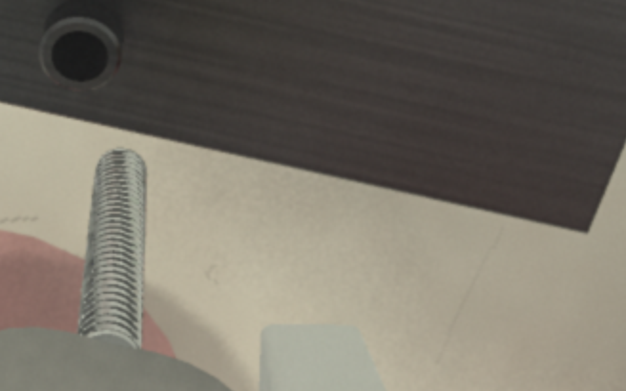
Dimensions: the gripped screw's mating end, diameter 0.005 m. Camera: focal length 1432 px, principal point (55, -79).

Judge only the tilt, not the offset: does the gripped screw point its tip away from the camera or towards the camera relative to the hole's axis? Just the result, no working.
Away

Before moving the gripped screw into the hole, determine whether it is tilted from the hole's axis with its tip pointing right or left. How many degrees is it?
0 deg

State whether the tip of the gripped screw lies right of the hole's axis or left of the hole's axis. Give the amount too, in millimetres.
Right, 5.4 mm

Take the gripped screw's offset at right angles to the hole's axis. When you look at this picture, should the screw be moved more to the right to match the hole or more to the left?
left

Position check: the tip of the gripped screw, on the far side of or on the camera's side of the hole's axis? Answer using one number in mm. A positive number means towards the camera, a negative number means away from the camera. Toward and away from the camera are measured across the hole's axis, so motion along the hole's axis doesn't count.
-5.1

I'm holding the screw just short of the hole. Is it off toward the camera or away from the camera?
It's off away from the camera.

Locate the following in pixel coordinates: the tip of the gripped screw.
(121, 170)

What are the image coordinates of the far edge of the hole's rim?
(76, 81)

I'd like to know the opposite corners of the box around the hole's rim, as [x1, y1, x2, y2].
[51, 30, 108, 81]

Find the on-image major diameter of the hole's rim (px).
58 px

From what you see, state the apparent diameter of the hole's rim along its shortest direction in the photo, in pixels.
51 px

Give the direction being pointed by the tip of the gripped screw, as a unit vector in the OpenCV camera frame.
[0.08, -0.28, 0.96]

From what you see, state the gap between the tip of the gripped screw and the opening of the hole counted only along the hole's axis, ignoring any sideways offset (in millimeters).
11.8 mm

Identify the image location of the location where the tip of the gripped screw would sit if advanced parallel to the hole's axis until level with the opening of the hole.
(127, 107)

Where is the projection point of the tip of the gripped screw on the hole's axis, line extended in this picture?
(69, 115)
